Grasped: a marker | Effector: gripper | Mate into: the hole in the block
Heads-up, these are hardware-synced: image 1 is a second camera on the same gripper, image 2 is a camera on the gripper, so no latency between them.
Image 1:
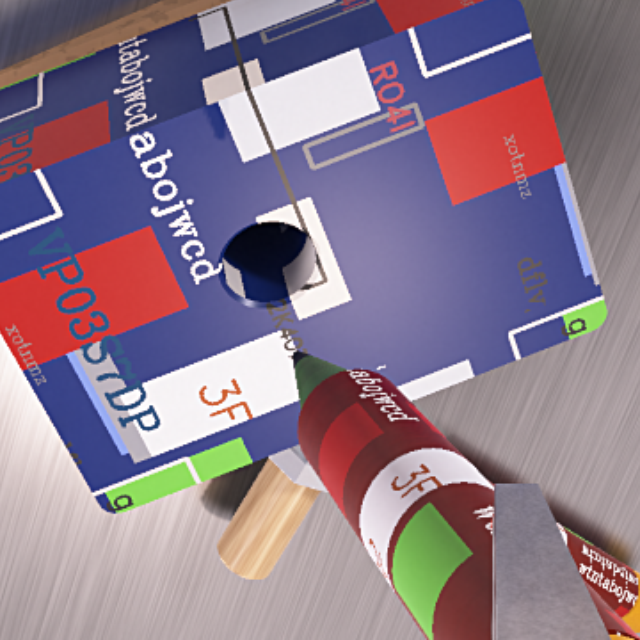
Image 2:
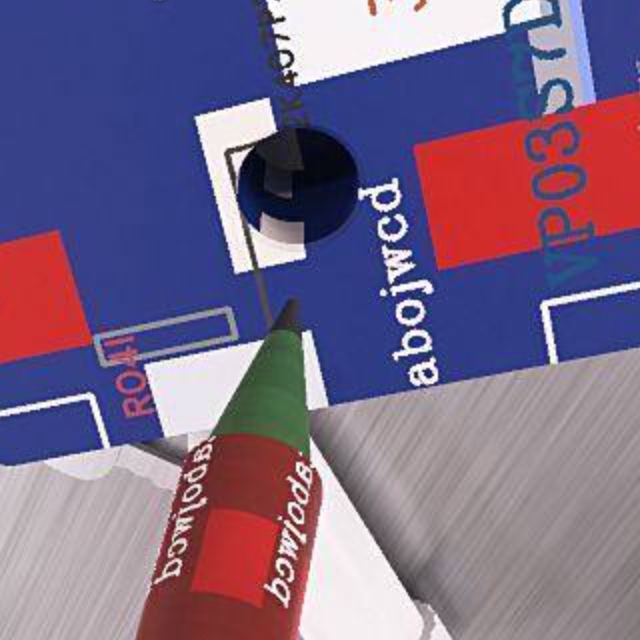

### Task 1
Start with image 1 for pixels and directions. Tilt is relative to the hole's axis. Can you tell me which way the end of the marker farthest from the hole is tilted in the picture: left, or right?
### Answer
Right
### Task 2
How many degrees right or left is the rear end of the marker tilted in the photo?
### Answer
9° right.
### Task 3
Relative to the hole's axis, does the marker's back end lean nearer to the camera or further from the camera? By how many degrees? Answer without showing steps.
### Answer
Nearer, 17°
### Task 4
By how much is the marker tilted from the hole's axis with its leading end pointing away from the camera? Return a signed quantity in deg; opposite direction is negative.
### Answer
17
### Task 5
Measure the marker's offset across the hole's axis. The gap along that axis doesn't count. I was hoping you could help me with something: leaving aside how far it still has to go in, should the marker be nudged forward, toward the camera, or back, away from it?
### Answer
back
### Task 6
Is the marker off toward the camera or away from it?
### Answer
toward
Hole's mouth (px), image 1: (269, 264)
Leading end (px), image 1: (296, 355)
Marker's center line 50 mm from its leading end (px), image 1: (389, 469)
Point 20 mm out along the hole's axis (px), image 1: (285, 324)
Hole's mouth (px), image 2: (297, 188)
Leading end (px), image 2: (293, 303)
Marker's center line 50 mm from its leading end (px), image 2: (225, 595)
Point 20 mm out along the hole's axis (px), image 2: (296, 233)
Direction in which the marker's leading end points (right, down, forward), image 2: [0.29, -0.68, 0.67]
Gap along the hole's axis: 35.0 mm
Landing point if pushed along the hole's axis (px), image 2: (295, 216)
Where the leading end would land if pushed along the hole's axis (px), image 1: (268, 246)
